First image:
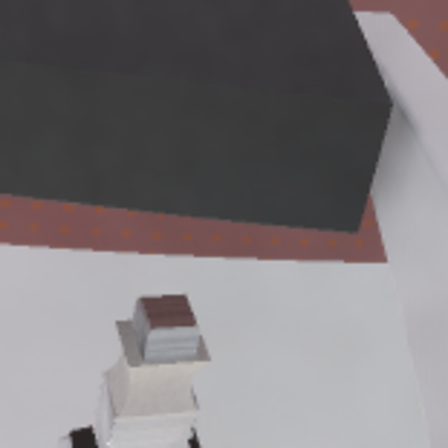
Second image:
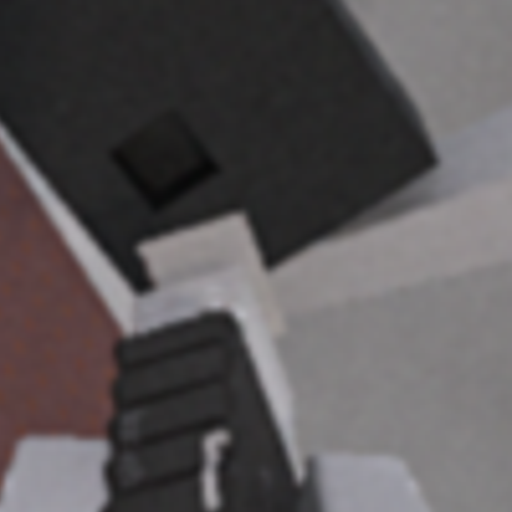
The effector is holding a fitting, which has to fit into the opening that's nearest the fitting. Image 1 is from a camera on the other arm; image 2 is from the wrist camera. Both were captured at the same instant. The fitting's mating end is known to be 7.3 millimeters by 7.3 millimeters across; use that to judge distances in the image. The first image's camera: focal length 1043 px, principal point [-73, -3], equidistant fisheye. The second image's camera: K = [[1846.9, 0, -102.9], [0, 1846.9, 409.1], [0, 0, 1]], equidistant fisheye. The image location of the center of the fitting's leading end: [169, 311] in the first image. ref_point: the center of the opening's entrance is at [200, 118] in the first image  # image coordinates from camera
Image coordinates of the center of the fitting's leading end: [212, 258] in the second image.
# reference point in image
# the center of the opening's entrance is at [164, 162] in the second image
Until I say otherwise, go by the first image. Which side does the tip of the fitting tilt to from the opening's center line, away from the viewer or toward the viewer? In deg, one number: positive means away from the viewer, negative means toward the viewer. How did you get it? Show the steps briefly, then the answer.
Tip at [169, 311]
20 mm back along its center line: [146, 411]
If it were straight, that would be at [145, 415]
The difference has a component of 4.2 px away from the viewer
At about 4.77 px/mm, that's 4.2 / 4.77 = 0.9 mm
Its rear end leans asin(0.9 / 20) = 3° that way, so its tip points toward the viewer
So: -3

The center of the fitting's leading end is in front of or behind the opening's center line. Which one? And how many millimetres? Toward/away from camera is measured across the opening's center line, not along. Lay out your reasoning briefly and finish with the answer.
The first image: tip at [169, 311], opening at [200, 118]
The second image: tip at [212, 258], opening at [164, 162]
Let g be the gap along the axis, d the offset away from the first image's camera, and s the offset to the right in the first image
s ≈ 0.8 mm
In the first image it looks 26.0 mm out along the axis: 0.88 g - 0.47 d = 26.0
In the second image it looks 8.4 mm out along the axis: 0.38 g + 0.59 d + 0.72 s = 8.4
Solving: g = 27.3 mm, d = -4.3 mm
So: 4.3 mm in front

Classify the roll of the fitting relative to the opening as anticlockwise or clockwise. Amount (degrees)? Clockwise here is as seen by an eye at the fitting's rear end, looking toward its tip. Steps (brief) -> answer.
Across its tip, its midline runs from [146, 312] to [191, 309]
Matched to the opening, that would run from [145, 308] to [192, 313]
So it's rolled about 15° clockwise
So: 15° clockwise

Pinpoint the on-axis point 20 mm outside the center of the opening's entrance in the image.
[176, 249]

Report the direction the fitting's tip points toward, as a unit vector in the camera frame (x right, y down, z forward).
[0.03, -0.90, -0.43]

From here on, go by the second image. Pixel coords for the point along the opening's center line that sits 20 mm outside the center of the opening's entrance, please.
[168, 246]

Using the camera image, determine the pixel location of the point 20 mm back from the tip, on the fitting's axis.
[214, 377]

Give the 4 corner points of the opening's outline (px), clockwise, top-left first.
[107, 153], [174, 109], [220, 171], [154, 214]

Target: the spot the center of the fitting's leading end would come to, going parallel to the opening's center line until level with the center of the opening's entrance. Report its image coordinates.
[200, 141]

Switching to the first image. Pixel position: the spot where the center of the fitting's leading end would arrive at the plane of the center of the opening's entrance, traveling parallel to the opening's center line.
[203, 135]
